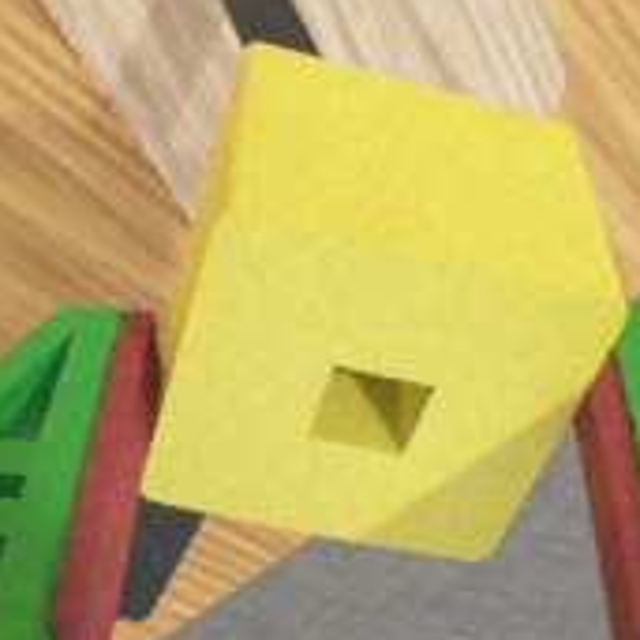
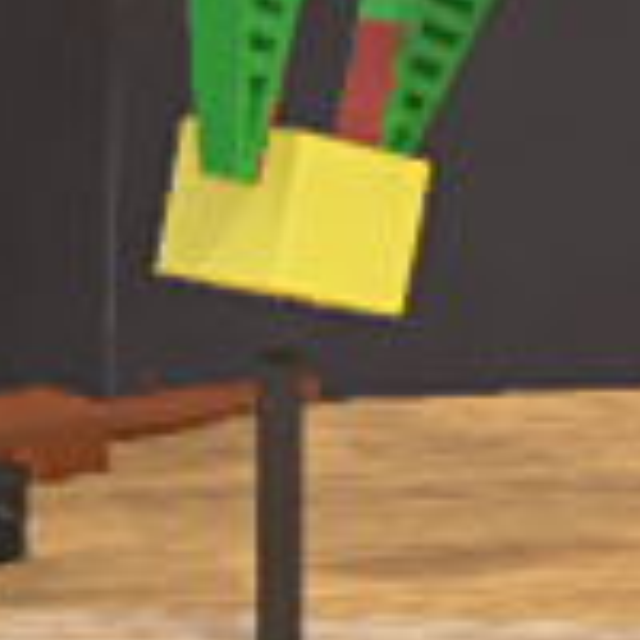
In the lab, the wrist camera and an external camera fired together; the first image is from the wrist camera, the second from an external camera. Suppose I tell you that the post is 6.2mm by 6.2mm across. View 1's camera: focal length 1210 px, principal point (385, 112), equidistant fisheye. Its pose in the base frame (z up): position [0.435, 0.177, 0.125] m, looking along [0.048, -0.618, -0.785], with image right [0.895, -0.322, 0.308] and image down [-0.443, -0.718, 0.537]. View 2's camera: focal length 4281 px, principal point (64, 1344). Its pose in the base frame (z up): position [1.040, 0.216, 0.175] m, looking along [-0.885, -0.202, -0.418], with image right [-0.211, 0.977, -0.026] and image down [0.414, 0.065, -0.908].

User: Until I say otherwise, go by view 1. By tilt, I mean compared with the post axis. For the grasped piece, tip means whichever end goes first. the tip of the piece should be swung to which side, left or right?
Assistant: left
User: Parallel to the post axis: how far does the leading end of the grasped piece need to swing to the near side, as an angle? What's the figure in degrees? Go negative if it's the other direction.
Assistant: 9
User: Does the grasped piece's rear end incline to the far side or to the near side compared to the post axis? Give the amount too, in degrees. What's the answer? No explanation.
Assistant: Near side, 9°
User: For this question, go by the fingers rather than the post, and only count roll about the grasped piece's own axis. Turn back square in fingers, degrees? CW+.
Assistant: -18°
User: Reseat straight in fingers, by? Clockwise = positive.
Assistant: -18°
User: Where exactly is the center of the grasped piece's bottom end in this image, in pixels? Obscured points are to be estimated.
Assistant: (364, 220)
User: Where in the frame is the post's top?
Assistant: (333, 157)
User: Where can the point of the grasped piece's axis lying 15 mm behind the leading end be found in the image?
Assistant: (367, 348)
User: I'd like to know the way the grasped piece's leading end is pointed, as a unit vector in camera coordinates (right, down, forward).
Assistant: [-0.03, -0.51, 0.86]
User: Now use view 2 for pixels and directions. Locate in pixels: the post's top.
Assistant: (279, 352)
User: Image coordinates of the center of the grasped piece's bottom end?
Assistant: (278, 293)
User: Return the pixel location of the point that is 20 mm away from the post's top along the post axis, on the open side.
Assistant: (279, 210)
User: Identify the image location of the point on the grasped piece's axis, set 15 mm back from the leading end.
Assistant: (298, 185)
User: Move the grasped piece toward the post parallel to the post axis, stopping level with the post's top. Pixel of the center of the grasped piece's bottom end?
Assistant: (278, 352)
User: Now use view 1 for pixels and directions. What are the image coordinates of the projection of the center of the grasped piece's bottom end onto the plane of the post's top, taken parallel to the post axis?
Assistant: (334, 159)
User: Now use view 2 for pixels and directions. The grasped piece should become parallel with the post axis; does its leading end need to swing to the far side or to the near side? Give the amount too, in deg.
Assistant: Far side, 12°
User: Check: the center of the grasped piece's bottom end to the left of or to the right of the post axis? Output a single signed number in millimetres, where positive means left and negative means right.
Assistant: 0.2
